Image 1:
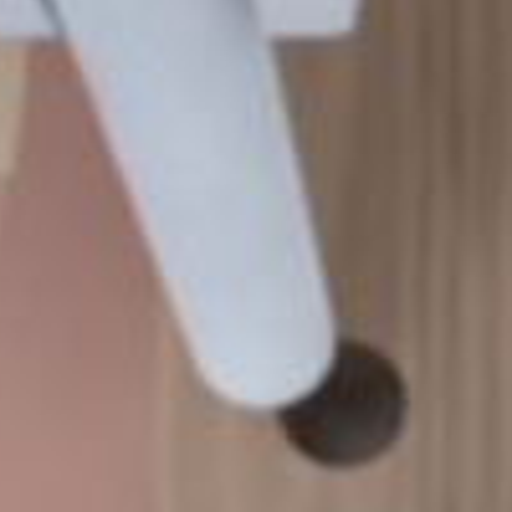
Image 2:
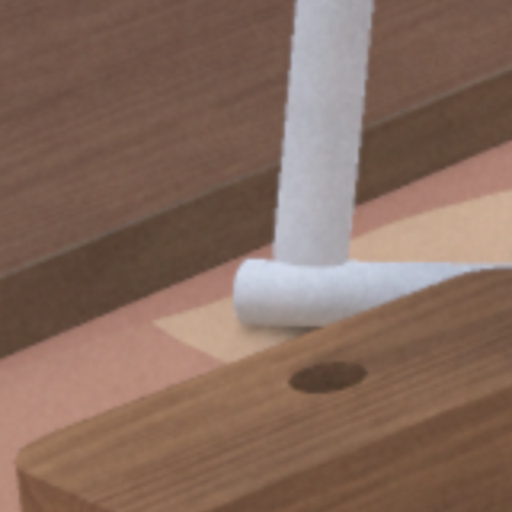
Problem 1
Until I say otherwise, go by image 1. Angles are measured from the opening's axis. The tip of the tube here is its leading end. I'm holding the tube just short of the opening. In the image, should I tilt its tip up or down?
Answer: Up
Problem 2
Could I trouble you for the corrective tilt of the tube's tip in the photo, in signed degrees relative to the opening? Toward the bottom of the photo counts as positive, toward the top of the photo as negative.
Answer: -11°
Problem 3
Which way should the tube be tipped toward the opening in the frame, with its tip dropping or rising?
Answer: rising
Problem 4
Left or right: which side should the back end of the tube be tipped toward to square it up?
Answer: Left
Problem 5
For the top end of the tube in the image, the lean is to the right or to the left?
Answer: right
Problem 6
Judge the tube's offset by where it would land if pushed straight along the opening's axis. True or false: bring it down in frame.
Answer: True
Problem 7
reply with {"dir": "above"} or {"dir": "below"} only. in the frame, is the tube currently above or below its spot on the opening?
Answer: {"dir": "above"}
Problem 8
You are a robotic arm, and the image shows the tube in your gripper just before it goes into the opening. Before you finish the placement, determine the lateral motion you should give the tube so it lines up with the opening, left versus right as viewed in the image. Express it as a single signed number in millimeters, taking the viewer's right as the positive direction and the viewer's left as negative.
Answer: +4 mm
